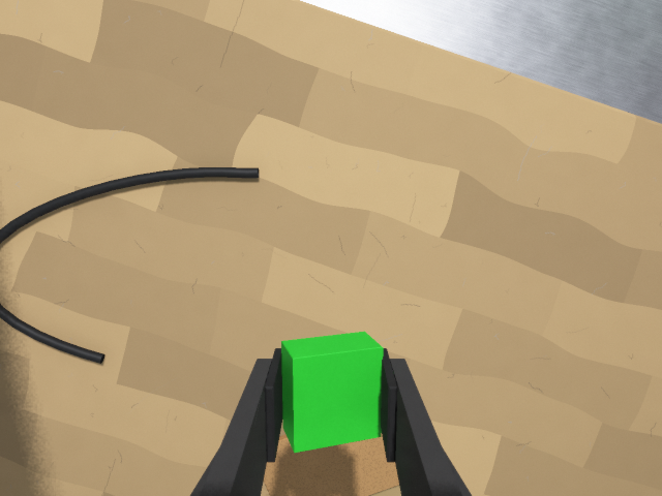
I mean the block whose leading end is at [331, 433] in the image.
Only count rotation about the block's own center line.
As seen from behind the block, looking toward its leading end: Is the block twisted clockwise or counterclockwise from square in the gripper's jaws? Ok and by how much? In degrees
Counterclockwise, 18°

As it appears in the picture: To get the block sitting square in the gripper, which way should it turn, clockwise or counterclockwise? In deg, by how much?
Clockwise, 18°

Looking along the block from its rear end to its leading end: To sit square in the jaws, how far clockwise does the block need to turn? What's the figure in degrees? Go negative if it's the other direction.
+18
